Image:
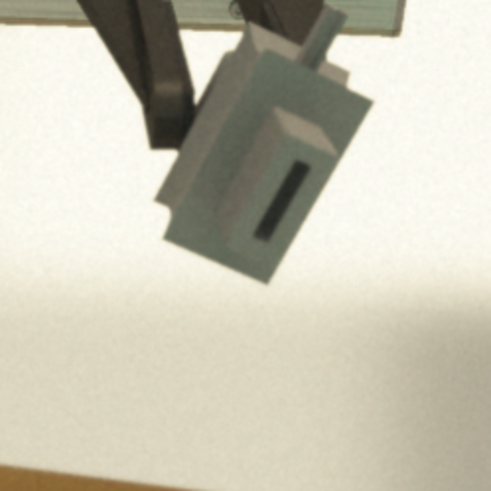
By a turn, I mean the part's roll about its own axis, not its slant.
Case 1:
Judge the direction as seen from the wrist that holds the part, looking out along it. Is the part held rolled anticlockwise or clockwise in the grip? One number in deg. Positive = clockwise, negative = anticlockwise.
-24

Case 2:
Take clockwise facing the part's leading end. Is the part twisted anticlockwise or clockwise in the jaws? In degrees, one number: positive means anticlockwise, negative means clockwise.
-24
